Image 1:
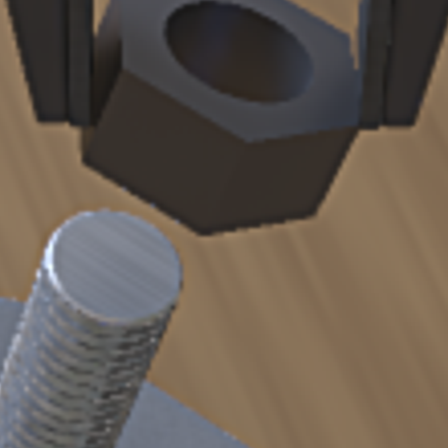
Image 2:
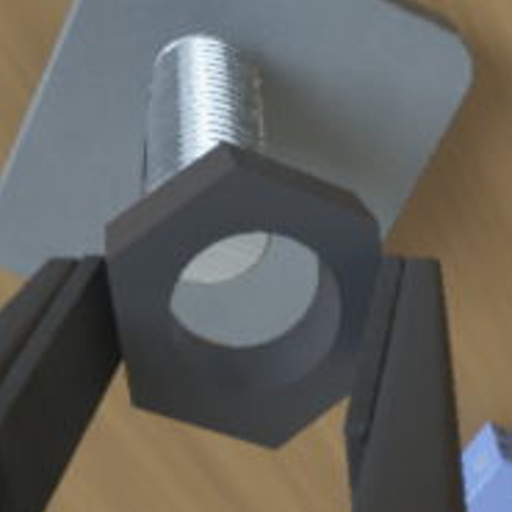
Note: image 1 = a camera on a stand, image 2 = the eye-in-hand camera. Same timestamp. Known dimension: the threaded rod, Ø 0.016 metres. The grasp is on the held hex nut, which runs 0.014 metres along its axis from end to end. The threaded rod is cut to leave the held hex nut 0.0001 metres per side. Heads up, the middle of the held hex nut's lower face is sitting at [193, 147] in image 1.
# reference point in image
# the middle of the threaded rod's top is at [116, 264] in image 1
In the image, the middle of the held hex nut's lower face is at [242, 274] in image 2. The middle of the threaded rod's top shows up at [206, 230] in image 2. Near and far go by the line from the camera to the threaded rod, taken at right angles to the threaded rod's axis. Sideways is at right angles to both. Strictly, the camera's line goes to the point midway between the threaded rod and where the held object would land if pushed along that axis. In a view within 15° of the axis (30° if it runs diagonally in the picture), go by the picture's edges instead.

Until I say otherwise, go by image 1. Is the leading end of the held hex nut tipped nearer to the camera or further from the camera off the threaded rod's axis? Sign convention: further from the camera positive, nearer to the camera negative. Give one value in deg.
-14
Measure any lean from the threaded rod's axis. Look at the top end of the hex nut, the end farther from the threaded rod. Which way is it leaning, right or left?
Right
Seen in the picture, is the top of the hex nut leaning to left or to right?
right
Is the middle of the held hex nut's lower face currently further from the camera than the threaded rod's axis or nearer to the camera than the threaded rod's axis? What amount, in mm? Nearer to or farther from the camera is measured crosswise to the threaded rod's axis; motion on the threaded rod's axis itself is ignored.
Further, 4.7 mm
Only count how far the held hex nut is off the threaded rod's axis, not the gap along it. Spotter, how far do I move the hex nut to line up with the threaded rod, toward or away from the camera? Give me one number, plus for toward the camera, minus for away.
+4.7 mm
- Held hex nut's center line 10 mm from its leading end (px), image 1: [226, 77]
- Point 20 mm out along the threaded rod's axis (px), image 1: [158, 157]
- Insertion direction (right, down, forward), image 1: [-0.08, 0.57, 0.82]
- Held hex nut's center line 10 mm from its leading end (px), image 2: [252, 302]
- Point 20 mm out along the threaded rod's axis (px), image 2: [206, 318]
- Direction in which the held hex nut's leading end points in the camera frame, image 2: [-0.32, -0.29, 0.90]
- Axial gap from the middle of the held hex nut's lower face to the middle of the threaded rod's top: 18.0 mm
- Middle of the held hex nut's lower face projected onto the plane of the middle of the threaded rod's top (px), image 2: [238, 199]
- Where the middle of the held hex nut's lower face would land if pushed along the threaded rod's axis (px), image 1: [154, 243]
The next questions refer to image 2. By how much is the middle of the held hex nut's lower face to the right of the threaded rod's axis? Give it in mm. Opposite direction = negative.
+3.8
